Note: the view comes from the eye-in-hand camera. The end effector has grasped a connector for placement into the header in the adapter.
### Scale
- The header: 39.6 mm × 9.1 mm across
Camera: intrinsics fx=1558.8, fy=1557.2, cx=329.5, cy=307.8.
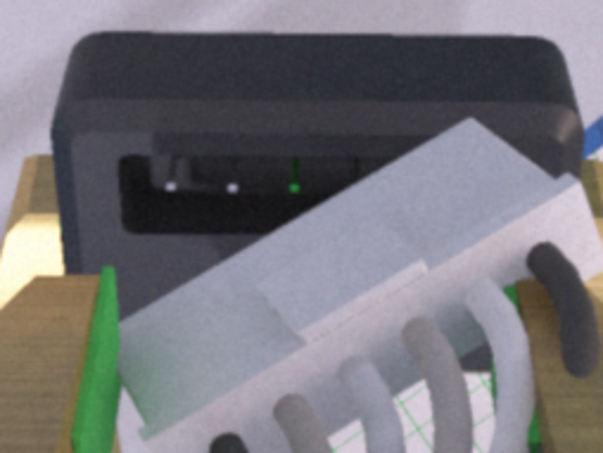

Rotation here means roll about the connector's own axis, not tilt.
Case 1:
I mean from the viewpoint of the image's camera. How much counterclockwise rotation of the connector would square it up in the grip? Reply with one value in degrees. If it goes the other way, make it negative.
-24
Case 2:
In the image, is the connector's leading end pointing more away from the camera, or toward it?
Away
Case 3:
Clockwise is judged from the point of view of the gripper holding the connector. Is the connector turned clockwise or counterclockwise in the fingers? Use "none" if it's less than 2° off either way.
Counterclockwise
